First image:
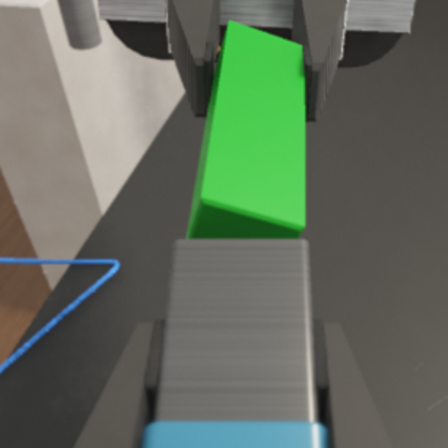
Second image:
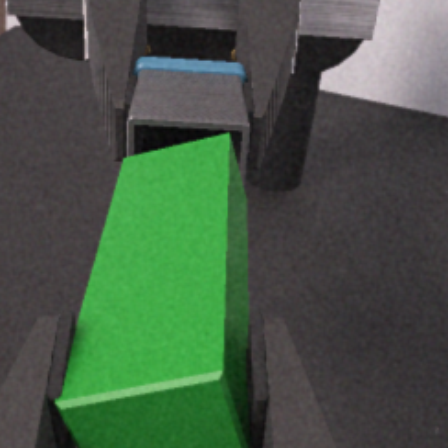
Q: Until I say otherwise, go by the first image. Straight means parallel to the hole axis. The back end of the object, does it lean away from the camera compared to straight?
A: Yes
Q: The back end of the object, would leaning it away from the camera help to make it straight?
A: No
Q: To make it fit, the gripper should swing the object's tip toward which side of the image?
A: Right
